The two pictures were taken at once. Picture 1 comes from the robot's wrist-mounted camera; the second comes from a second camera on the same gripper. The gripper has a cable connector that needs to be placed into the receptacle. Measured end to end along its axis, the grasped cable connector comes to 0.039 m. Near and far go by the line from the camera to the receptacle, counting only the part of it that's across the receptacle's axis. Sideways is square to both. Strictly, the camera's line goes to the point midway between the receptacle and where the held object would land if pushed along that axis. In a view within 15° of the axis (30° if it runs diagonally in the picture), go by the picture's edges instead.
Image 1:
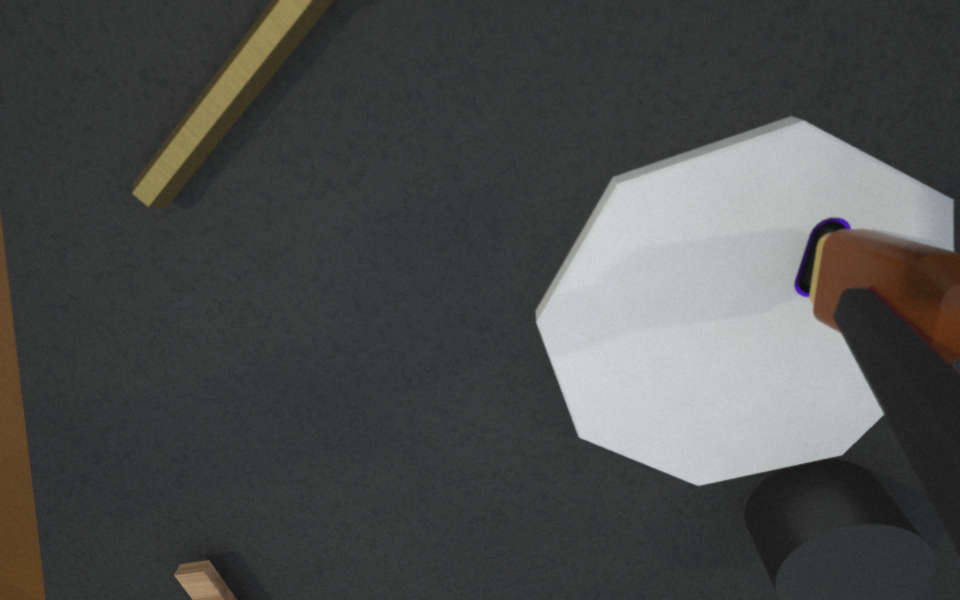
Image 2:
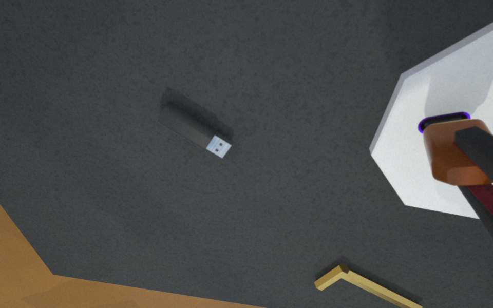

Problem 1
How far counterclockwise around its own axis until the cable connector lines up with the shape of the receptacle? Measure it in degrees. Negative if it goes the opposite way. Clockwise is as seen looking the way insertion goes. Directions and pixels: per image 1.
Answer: -4

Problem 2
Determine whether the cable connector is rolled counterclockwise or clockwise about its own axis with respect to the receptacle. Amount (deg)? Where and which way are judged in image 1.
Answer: counterclockwise, 4 degrees

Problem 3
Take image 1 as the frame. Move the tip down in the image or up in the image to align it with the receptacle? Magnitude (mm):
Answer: up, 1.3 mm

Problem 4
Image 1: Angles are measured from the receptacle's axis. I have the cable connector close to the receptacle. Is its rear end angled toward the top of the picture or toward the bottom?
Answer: Top

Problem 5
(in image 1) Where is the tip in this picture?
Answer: (826, 270)

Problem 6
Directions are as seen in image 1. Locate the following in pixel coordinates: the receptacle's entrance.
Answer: (821, 258)

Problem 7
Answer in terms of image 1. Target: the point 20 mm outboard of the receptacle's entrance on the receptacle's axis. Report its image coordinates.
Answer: (865, 293)

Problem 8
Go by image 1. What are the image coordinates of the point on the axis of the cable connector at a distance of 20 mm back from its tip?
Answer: (884, 293)

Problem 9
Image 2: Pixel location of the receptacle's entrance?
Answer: (443, 123)

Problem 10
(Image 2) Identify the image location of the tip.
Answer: (450, 127)

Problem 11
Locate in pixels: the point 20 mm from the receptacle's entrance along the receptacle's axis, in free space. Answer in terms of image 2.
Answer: (460, 146)

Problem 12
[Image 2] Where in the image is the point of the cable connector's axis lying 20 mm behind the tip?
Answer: (459, 149)

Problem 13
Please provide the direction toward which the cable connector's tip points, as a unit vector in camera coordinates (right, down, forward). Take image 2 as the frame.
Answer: [0.35, -0.53, 0.77]

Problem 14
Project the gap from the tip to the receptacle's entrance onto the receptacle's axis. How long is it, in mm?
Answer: 4.2 mm

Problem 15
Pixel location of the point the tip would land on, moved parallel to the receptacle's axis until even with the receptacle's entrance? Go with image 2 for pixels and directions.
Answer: (446, 123)

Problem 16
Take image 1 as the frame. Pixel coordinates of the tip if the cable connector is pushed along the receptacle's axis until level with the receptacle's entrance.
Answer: (818, 263)

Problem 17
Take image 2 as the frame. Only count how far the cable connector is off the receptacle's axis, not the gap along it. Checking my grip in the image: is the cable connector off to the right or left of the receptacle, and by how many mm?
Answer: Right, 1.0 mm
